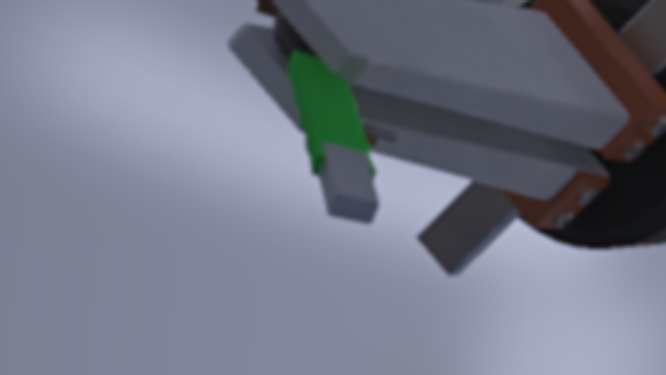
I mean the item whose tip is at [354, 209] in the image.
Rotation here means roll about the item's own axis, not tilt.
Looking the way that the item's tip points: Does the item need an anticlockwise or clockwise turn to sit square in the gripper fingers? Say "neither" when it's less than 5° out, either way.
anticlockwise
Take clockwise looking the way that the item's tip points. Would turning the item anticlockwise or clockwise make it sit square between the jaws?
anticlockwise
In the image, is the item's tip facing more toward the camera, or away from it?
toward
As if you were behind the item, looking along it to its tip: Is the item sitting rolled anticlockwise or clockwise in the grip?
clockwise
